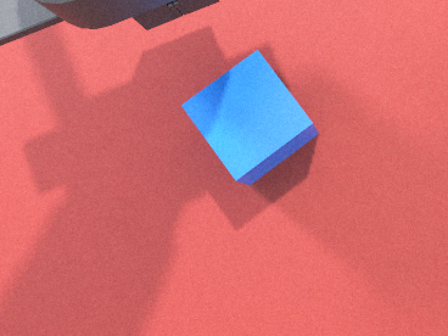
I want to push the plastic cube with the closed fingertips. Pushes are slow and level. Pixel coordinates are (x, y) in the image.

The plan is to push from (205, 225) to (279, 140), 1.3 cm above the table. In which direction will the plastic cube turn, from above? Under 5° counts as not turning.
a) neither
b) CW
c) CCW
c
